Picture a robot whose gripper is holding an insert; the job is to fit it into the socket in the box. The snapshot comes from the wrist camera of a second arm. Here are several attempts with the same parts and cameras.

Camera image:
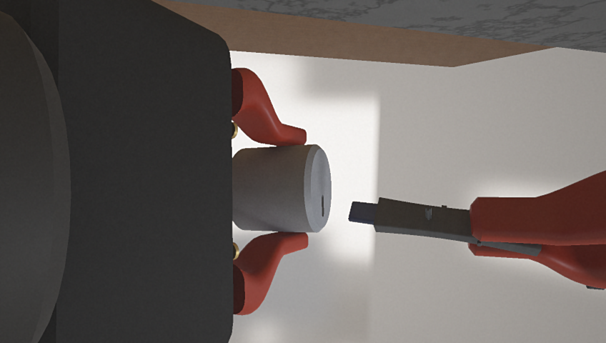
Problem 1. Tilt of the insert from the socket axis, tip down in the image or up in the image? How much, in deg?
up, 6°

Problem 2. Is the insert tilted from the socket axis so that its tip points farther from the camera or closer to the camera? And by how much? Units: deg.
farther, 6°

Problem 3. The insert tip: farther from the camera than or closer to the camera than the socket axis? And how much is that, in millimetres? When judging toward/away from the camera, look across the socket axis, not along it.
farther, 0.4 mm

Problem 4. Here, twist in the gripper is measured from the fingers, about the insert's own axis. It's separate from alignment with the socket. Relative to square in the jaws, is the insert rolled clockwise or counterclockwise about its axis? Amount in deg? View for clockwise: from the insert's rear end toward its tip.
0°
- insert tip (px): [350, 211]
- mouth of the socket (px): [322, 205]
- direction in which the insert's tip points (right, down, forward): [-0.90, -0.08, 0.43]

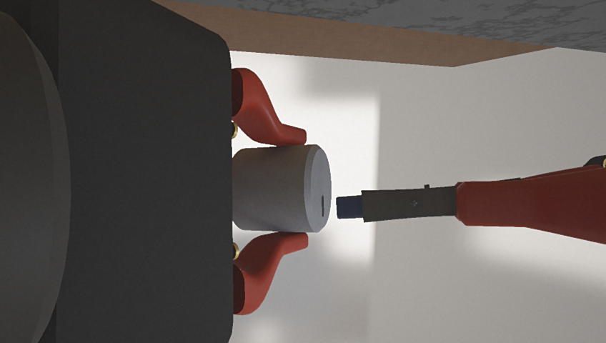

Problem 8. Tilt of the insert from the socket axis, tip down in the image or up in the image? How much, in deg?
down, 4°

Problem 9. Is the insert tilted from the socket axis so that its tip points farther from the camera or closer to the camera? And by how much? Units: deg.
farther, 4°

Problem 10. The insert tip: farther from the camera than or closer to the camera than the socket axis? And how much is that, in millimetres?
closer, 2.7 mm

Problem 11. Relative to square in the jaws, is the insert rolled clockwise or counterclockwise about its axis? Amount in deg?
clockwise, 3°
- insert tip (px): [337, 207]
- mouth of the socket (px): [322, 205]
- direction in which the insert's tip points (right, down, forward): [-0.92, 0.10, 0.38]

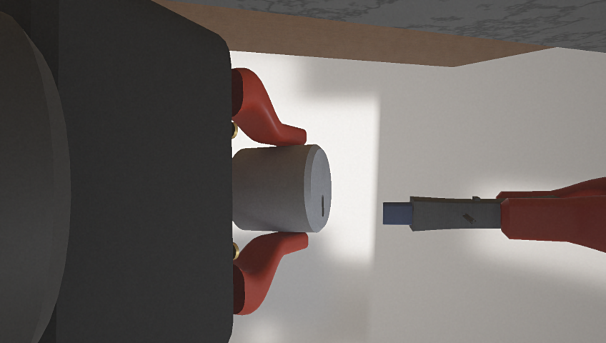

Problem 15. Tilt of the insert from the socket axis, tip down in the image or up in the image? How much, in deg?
down, 1°

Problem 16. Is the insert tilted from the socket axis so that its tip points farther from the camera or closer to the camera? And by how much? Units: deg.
closer, 12°

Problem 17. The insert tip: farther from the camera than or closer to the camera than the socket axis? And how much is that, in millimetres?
closer, 0.7 mm

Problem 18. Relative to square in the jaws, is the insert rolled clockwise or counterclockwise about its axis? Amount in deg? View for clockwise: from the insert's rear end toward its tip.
counterclockwise, 5°
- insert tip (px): [382, 213]
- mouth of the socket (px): [322, 205]
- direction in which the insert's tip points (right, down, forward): [-0.99, 0.01, 0.11]

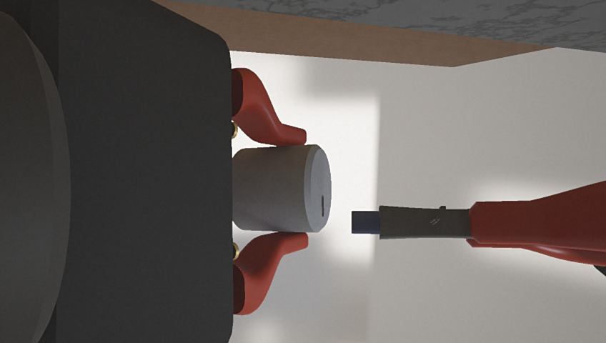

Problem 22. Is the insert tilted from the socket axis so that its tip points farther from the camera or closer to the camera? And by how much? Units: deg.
closer, 9°

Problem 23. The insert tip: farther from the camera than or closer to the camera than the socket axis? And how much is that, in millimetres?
closer, 3.2 mm

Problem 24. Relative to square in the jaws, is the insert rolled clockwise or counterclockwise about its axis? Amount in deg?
0°
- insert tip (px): [351, 222]
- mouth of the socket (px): [322, 205]
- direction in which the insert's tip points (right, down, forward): [-0.99, 0.01, 0.17]

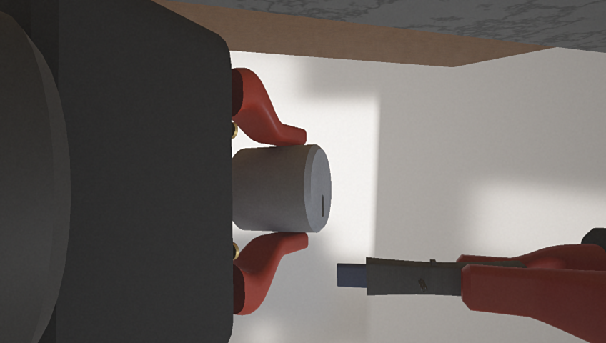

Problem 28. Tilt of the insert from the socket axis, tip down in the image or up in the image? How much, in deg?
down, 1°

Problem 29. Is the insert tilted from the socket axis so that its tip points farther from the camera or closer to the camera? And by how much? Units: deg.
closer, 7°

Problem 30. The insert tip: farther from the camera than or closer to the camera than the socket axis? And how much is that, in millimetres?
closer, 5.6 mm

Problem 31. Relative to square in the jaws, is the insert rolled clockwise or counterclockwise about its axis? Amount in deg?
counterclockwise, 7°
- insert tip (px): [337, 274]
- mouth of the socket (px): [322, 205]
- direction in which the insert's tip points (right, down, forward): [-0.98, 0.03, 0.20]

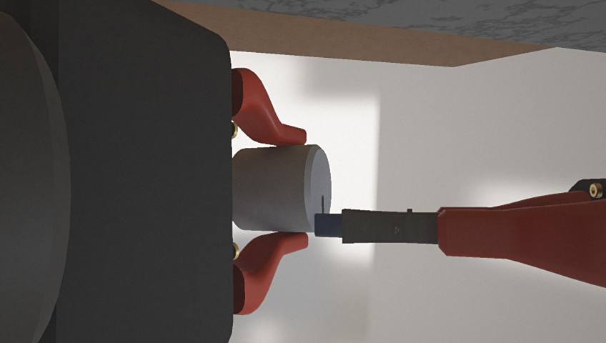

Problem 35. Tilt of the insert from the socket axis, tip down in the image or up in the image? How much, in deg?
0°

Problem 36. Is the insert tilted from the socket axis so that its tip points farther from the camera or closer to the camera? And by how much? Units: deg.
0°

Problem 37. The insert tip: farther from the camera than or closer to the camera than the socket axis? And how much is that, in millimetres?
closer, 10.9 mm

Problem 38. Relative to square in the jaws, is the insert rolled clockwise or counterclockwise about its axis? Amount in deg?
0°
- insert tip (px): [315, 224]
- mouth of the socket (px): [322, 205]
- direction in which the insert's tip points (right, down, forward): [-0.95, 0.02, 0.32]

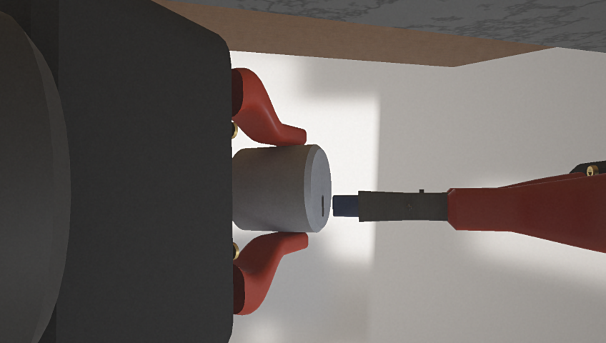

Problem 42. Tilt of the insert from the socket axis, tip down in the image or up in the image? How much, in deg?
0°

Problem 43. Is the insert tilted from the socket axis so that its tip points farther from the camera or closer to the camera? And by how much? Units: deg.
0°

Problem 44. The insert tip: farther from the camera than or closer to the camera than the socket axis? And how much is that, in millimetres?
0.0 mm

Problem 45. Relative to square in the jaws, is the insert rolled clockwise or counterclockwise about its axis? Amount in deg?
0°
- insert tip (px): [333, 205]
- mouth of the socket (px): [322, 205]
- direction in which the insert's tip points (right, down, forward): [-0.95, 0.02, 0.32]

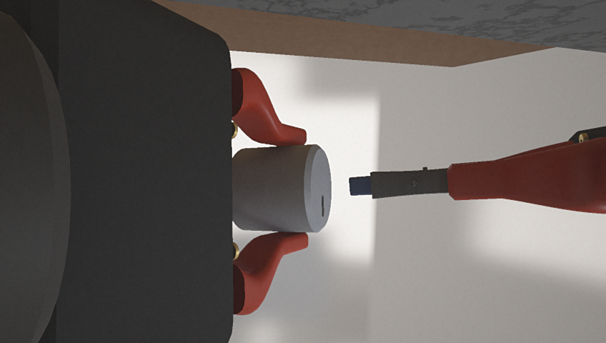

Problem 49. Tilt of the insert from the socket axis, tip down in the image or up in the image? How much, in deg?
down, 3°

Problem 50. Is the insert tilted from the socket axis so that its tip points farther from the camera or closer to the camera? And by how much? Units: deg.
farther, 6°

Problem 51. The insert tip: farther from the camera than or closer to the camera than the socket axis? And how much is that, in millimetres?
farther, 23.3 mm

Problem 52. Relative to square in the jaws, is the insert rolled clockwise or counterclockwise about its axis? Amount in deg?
0°
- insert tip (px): [350, 186]
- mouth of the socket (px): [322, 205]
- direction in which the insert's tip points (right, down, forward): [-0.91, 0.07, 0.41]
